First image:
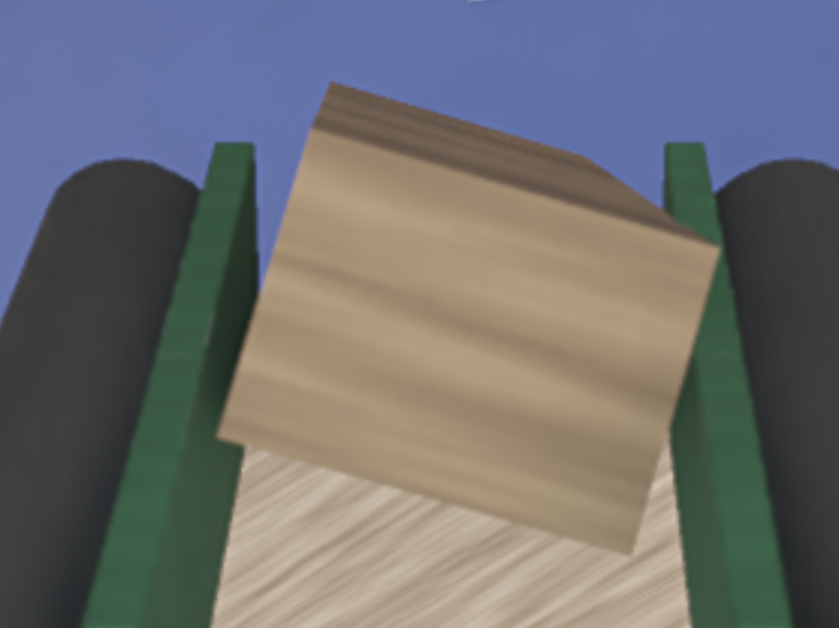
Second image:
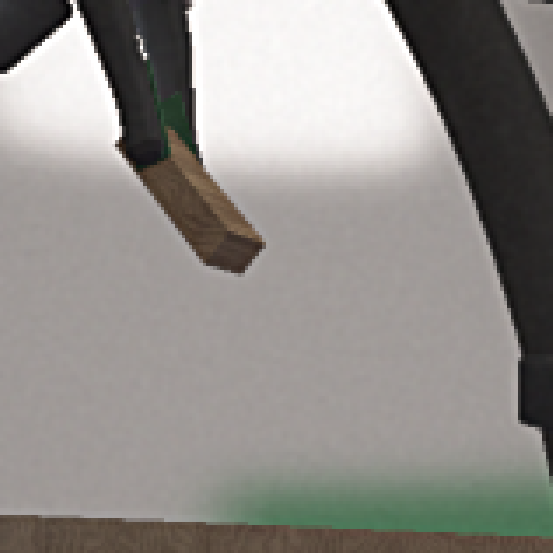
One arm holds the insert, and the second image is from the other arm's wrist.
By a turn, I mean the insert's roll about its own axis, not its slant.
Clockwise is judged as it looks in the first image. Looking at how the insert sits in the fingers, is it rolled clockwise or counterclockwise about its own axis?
Clockwise
